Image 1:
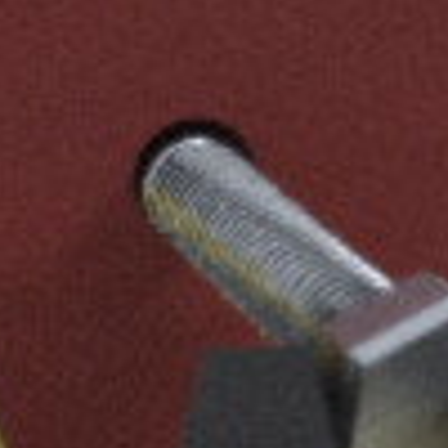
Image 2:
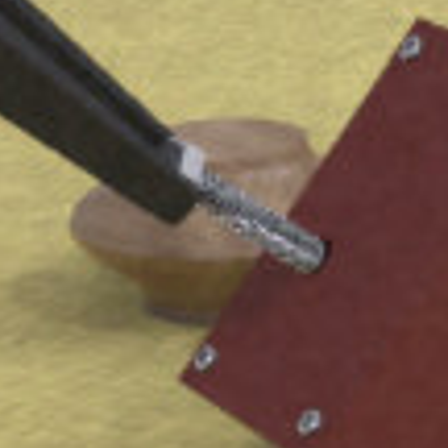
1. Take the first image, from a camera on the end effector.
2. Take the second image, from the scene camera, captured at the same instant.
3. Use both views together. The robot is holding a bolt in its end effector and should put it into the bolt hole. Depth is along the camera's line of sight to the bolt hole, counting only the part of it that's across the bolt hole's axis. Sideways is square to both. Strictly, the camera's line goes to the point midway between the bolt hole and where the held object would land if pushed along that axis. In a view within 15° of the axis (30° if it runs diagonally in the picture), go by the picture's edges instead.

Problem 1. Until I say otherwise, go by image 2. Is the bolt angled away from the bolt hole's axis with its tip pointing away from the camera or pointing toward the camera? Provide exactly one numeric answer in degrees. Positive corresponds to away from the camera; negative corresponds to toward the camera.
8.1
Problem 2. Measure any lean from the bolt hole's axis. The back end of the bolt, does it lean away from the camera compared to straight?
No
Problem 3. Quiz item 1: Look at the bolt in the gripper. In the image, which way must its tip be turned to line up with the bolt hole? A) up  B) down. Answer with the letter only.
B
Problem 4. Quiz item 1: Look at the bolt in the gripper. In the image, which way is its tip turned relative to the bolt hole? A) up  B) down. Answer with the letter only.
A
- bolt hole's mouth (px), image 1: [195, 177]
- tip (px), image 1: [192, 187]
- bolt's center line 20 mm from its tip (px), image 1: [323, 306]
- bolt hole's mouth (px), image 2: [315, 257]
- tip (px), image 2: [311, 256]
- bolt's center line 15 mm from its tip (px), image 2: [248, 217]
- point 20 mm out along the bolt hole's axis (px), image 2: [227, 193]
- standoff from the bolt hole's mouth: 0.6 mm
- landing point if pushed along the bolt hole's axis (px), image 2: [313, 257]
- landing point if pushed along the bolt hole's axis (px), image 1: [190, 184]
